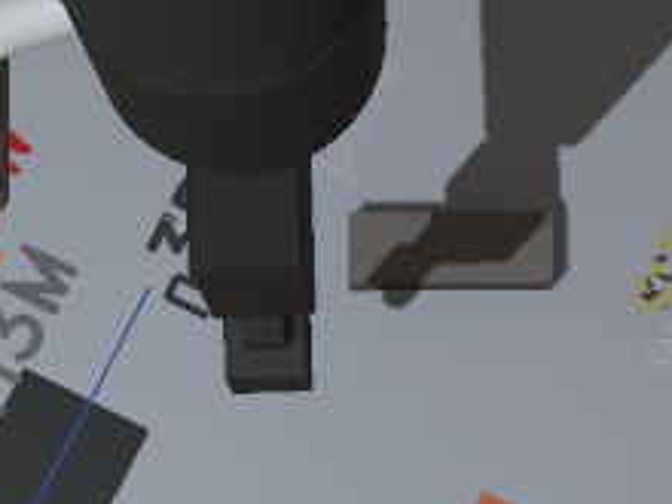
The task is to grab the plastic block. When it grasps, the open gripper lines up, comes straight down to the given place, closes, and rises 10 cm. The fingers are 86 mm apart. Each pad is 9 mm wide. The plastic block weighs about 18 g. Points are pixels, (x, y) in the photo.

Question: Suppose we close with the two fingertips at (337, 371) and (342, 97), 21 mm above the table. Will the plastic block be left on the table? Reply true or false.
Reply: true
